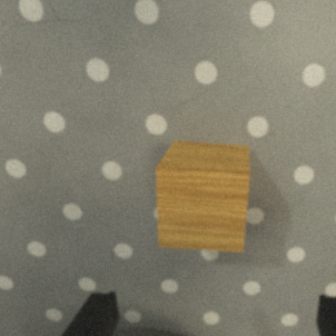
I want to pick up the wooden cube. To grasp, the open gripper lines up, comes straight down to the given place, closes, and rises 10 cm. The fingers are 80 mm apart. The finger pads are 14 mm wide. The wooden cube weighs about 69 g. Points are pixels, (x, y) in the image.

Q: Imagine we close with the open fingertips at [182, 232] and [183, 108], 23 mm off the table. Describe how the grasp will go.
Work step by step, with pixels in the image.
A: Way in: clear.
The fingers overlap it by 25 mm from their tips.
Width at the pads: 49 mm
Once gripped, the pads press on it head-on.
Weight: about 69 g
Center of mass: [206, 193], 15 mm horizontally from the middle of where it's gripped
The pads can hold that.
Answer: It's held firmly, and lifts cleanly.
